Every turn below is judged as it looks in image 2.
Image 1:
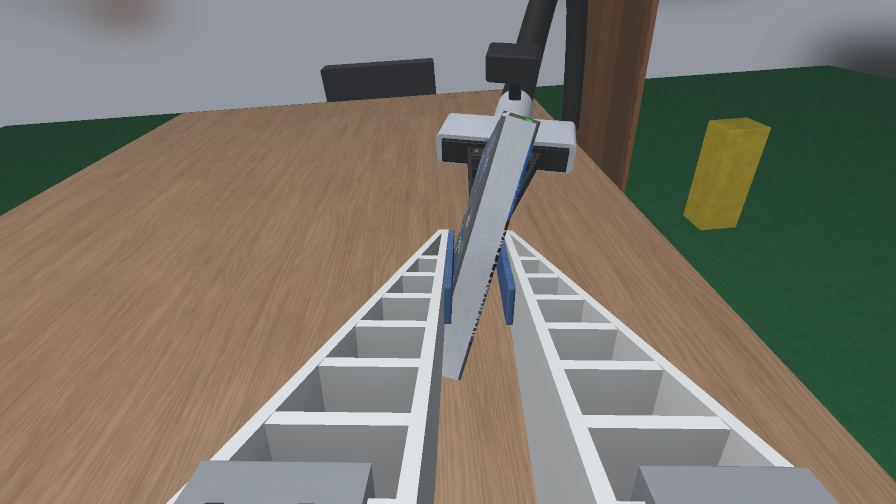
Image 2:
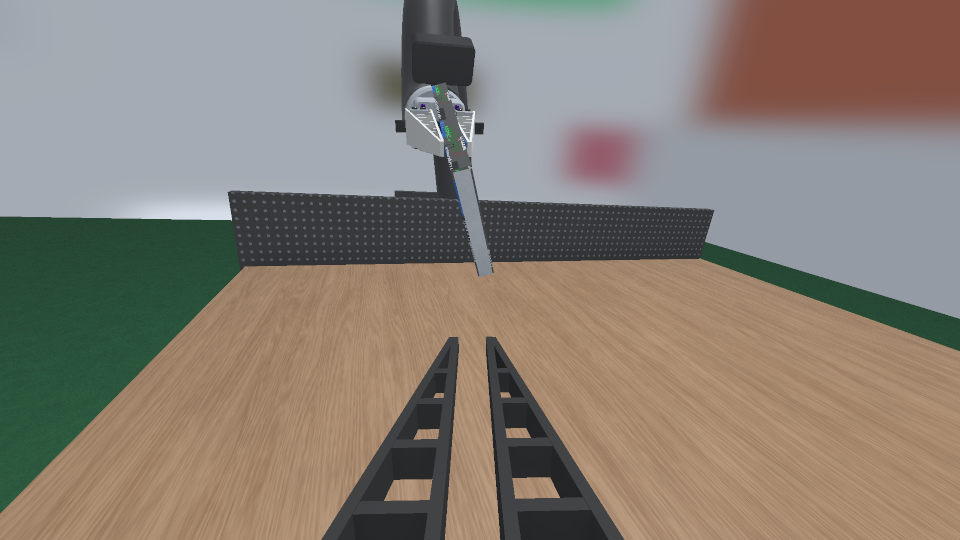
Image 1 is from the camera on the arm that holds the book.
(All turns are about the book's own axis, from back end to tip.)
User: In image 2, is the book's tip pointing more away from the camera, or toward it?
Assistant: Toward
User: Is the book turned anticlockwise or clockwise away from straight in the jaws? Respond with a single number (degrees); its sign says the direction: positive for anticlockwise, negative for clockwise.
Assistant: 16
